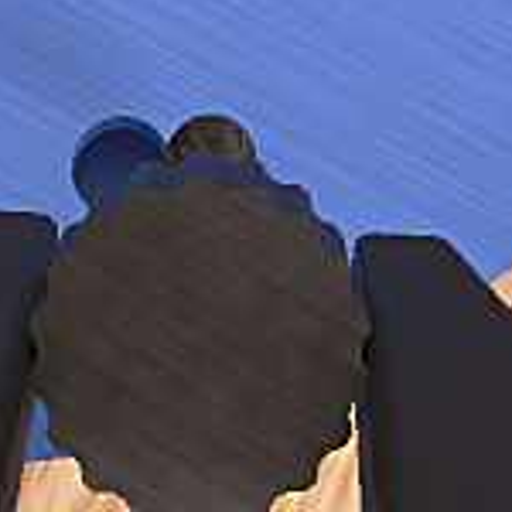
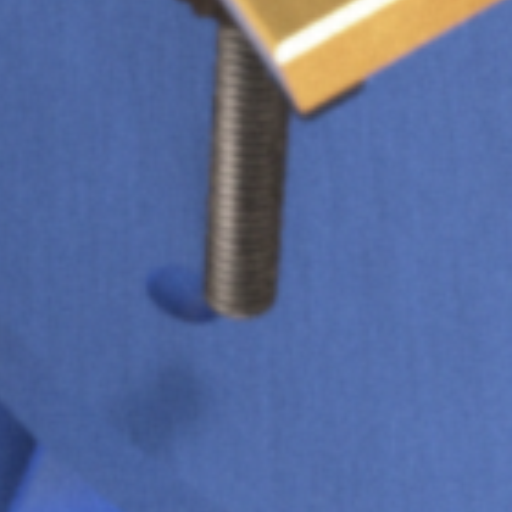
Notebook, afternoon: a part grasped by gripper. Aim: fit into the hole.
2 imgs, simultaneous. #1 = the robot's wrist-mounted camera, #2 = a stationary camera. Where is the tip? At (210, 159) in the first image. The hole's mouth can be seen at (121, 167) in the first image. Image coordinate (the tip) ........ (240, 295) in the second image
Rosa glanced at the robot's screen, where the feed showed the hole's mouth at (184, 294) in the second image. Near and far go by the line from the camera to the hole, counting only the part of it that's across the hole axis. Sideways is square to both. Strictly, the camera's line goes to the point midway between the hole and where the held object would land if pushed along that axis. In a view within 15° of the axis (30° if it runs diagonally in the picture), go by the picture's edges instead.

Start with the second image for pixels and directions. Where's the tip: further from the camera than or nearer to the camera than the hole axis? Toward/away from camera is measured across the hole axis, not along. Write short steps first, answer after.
Tip at (240, 295), hole at (184, 294)
Gap along the axis ≈ 5.5 mm
Pushed straight in, it lands at (217, 343)
Its miss has a component of 31.1 px nearer to the camera
Scale that way ≈ 7.74 px/mm
Offset = 31.1 / 7.74 = 4.0 mm
Final answer: Nearer
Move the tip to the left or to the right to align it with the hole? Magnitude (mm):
Left, 4.0 mm
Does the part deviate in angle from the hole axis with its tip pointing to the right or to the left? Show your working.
Tip at (240, 295)
20 mm back along its center line: (251, 113)
If it were straight, that would be at (326, 109)
The difference has a component of 66.7 px to the left
At about 13.33 px/mm, that's 66.7 / 13.33 = 5.0 mm
Its tail end leans asin(5.0 / 20) = 14° that way, so its tip points to the right
Final answer: Right
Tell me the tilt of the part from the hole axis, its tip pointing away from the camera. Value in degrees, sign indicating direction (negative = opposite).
10
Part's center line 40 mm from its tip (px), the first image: (199, 346)
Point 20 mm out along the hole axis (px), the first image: (123, 129)
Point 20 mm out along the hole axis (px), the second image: (268, 112)
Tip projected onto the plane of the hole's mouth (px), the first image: (206, 168)
